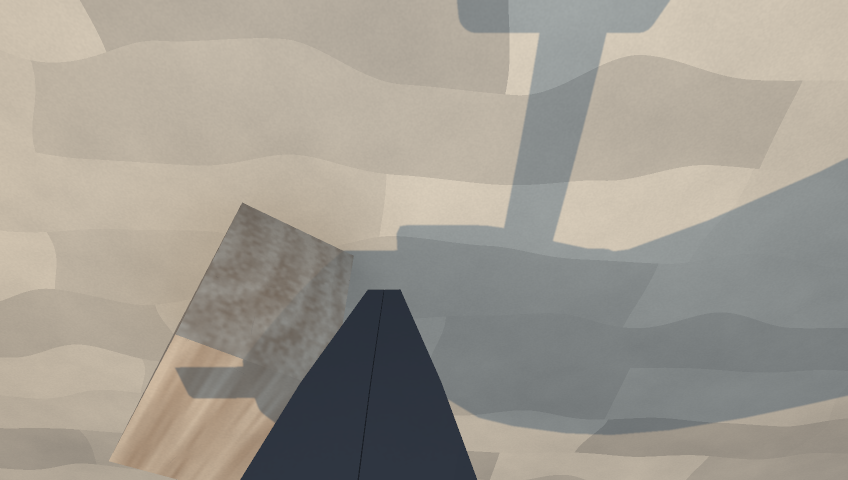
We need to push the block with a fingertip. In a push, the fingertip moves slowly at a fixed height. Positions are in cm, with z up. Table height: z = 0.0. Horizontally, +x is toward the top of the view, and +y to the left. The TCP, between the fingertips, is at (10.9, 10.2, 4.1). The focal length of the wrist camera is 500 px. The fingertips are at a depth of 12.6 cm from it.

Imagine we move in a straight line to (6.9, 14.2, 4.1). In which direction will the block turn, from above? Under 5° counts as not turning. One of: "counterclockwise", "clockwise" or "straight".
clockwise

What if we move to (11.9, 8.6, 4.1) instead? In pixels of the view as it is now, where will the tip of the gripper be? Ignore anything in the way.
(450, 265)

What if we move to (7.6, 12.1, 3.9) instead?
(326, 371)

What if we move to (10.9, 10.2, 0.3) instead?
(391, 208)

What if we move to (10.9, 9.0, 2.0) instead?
(429, 243)
